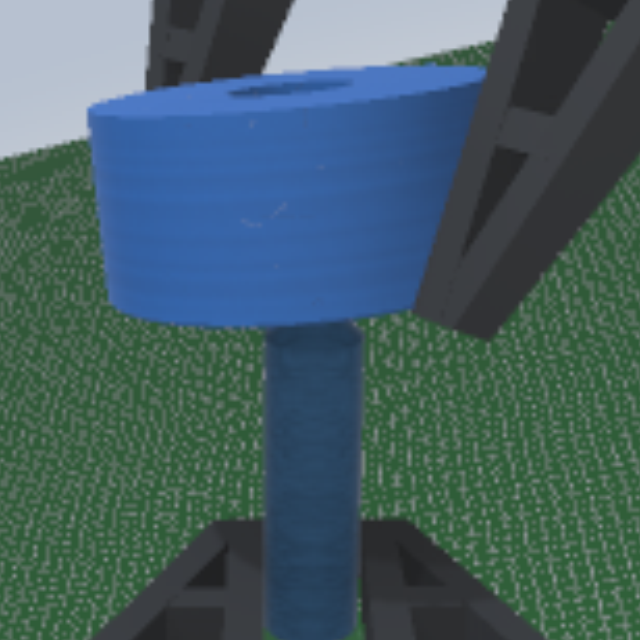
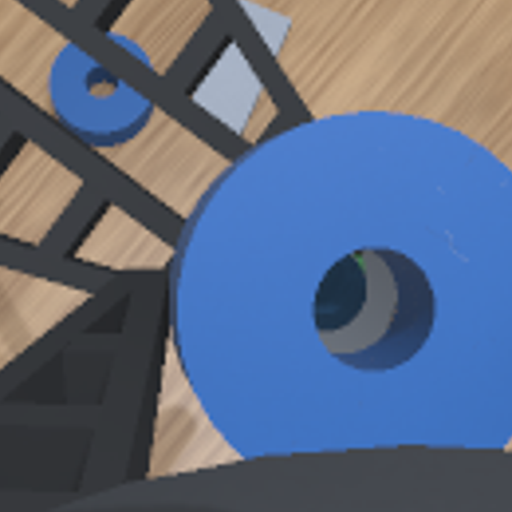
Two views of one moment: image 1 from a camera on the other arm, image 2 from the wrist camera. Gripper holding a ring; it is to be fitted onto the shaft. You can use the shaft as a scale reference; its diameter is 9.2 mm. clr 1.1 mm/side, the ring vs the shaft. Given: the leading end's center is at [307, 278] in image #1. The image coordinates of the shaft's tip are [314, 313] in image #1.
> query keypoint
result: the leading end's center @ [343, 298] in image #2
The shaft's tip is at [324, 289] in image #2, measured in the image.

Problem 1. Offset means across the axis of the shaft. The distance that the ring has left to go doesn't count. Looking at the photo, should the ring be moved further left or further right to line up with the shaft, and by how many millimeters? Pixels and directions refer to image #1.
Further right, 1 mm
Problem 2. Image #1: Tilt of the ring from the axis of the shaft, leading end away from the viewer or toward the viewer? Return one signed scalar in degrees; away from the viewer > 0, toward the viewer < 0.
-6
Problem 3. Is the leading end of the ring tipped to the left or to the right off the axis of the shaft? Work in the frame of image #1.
right
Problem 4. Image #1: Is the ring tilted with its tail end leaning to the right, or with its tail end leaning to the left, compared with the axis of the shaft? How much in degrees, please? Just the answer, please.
6° left
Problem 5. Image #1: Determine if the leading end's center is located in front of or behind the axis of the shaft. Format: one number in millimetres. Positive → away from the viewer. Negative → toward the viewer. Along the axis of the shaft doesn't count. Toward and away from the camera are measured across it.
2
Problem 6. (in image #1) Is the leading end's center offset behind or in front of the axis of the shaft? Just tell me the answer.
behind
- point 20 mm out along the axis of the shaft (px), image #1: [316, 96]
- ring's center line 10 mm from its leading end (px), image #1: [297, 169]
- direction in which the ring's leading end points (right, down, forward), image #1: [0.09, 0.98, 0.19]
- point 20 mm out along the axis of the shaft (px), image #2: [326, 303]
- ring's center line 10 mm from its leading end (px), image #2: [360, 304]
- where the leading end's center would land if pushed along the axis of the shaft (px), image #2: [342, 296]
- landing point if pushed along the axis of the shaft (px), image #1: [307, 306]
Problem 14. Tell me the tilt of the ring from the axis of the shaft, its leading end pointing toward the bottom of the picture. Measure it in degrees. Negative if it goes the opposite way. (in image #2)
1
